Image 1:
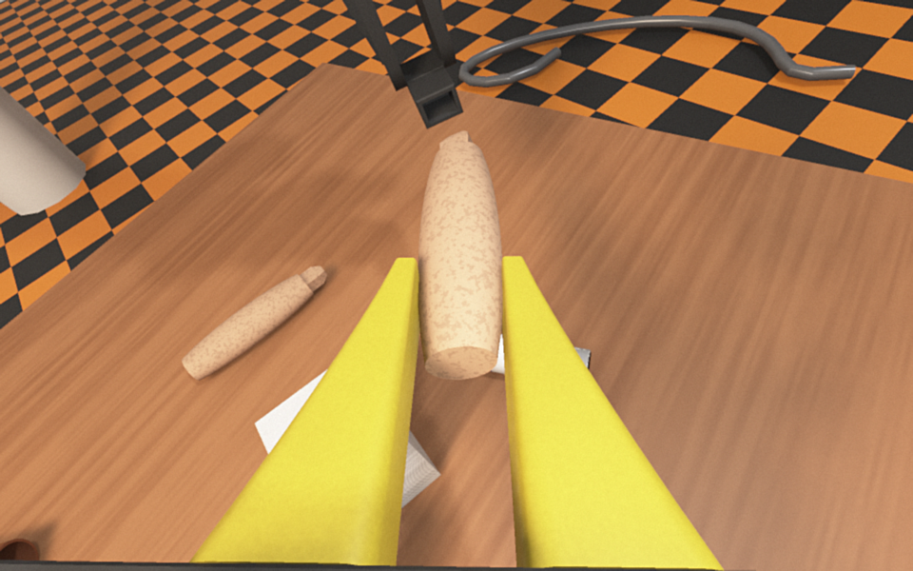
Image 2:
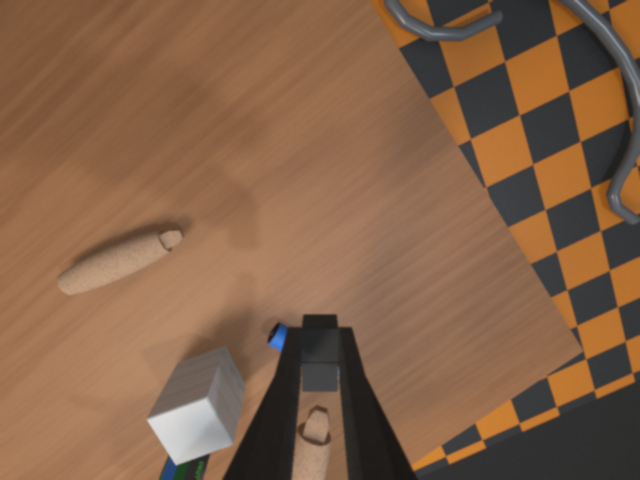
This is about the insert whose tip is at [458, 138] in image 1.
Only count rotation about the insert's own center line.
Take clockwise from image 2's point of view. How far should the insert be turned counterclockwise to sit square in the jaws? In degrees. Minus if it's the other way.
23
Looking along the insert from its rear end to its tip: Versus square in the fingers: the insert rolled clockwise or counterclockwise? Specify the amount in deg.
counterclockwise, 23 degrees
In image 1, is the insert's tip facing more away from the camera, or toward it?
away
